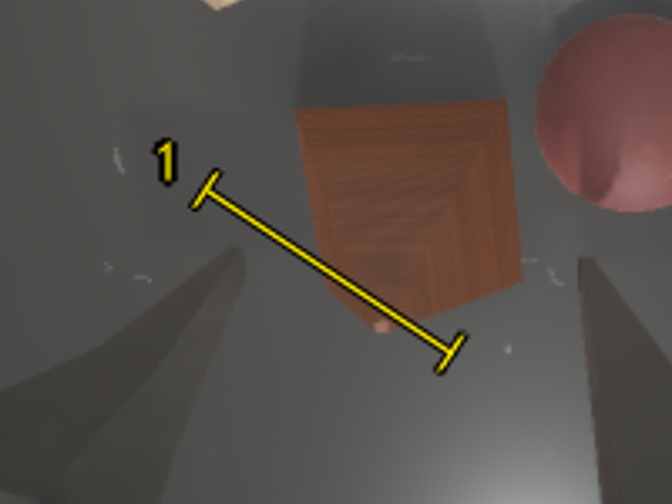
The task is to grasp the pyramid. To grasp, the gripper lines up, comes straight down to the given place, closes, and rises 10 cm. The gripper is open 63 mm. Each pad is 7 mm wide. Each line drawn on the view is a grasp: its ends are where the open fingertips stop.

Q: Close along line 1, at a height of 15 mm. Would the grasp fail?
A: Yes
